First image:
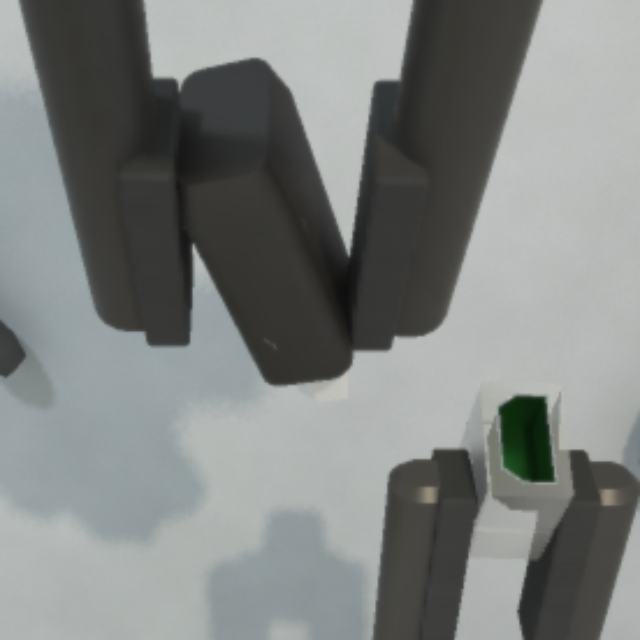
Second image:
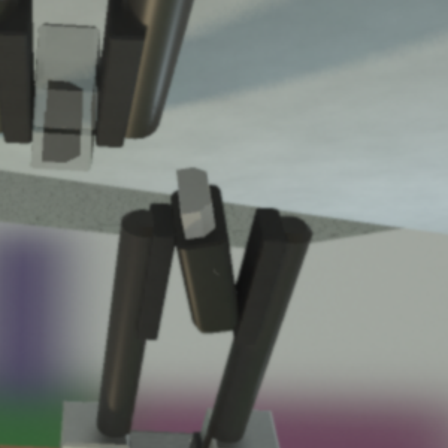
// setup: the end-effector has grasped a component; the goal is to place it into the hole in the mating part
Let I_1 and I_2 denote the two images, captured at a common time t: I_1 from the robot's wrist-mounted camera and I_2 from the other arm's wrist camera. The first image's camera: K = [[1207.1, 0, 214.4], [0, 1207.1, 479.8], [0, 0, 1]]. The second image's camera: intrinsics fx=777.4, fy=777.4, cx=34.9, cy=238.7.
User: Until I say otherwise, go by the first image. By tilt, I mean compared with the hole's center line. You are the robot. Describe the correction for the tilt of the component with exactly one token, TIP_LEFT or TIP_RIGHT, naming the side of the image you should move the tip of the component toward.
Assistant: TIP_LEFT

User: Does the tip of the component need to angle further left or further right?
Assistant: Further left

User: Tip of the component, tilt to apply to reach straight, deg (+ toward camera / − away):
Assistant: 6°

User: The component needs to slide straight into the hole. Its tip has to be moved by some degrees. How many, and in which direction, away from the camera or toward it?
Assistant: 6 degrees, toward the camera.
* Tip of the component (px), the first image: (323, 357)
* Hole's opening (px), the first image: (525, 437)
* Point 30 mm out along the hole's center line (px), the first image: (573, 326)
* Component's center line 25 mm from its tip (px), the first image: (280, 255)
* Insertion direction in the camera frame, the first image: [0.00, 0.49, 0.87]
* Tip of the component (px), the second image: (193, 188)
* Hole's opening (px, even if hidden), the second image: (61, 136)
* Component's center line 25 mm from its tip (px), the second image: (204, 252)
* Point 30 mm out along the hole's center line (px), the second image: (54, 222)
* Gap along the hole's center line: 0.0170 m
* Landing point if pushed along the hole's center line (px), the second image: (207, 138)
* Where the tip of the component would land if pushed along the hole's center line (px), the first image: (315, 417)
